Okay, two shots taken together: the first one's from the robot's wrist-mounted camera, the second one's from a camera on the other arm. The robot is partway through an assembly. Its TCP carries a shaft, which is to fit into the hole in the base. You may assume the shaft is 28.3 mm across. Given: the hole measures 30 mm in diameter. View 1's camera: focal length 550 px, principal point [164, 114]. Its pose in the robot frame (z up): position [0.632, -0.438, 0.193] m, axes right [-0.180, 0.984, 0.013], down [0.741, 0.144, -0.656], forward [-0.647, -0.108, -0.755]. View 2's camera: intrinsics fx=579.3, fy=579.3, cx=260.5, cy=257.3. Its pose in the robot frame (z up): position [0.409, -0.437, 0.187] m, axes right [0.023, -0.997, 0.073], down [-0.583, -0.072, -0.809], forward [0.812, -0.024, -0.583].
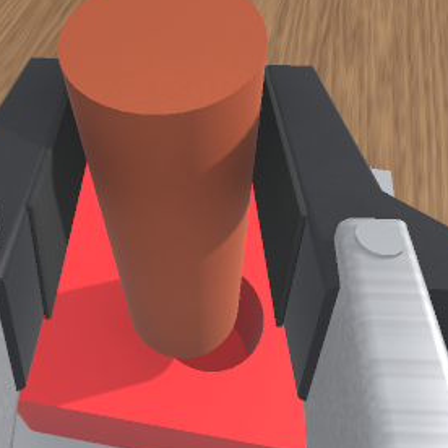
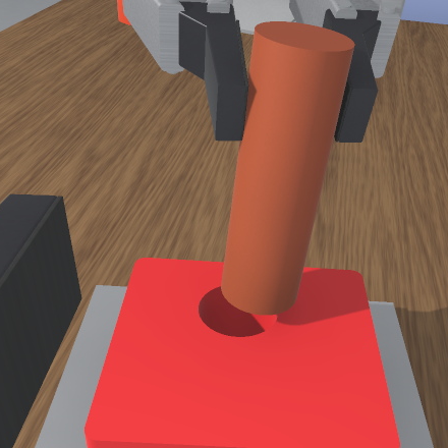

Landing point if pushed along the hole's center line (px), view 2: [257, 307]
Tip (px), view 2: [259, 289]
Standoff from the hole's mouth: 8.7 mm
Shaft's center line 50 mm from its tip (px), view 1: [174, 198]
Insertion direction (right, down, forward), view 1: [-0.01, 0.66, 0.75]
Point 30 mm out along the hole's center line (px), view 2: [242, 243]
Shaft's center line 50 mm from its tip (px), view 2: [281, 167]
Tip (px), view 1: [183, 301]
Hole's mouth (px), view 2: [238, 309]
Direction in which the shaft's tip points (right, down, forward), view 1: [0.06, 0.65, 0.76]
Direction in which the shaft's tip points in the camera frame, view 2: [-0.14, 0.81, 0.57]
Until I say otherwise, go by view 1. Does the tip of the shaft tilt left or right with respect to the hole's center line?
Right
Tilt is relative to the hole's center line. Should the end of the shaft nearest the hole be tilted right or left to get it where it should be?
left
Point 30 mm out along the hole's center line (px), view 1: [218, 264]
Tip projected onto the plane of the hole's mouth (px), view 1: [182, 314]
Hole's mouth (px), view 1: [208, 313]
